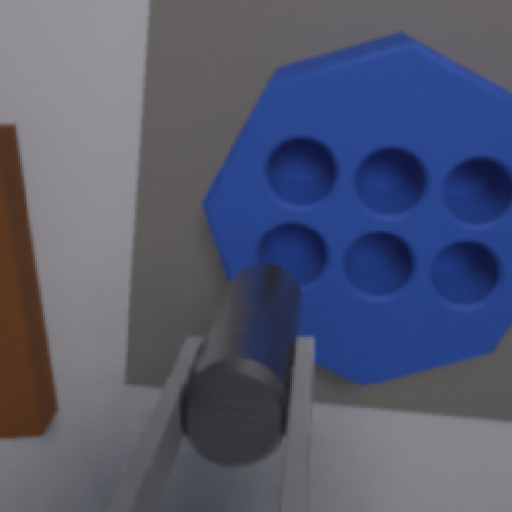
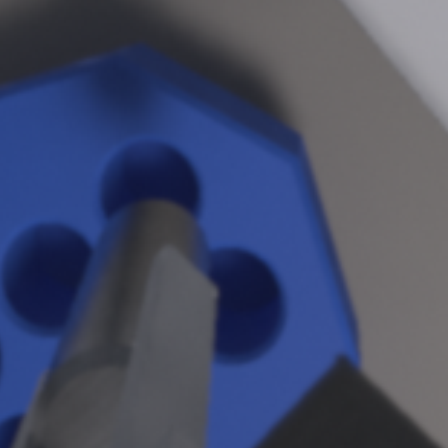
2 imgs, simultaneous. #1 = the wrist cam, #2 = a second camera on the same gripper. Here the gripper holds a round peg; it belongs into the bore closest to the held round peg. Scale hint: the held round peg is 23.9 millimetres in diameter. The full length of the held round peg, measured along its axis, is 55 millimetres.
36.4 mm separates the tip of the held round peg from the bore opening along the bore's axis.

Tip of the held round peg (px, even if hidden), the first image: (264, 298)
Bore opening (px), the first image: (291, 258)
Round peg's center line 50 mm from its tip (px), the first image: (238, 402)
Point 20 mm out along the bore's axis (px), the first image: (287, 289)
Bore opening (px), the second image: (147, 194)
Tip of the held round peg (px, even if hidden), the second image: (153, 253)
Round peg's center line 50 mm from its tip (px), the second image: (117, 411)
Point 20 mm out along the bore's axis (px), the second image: (128, 220)
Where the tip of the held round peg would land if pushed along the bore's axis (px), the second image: (184, 199)
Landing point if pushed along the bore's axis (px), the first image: (275, 239)
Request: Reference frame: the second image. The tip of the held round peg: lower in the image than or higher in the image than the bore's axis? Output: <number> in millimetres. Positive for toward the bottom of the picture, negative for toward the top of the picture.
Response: 1
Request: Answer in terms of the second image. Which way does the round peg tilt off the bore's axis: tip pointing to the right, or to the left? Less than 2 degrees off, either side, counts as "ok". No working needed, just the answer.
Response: Left
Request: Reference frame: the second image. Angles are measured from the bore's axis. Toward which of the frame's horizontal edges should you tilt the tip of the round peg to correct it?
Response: Toward the bottom edge
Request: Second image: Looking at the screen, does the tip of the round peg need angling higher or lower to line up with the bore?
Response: Lower
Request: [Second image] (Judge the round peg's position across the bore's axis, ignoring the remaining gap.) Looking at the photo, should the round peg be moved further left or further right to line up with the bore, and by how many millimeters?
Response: Further left, 9 mm
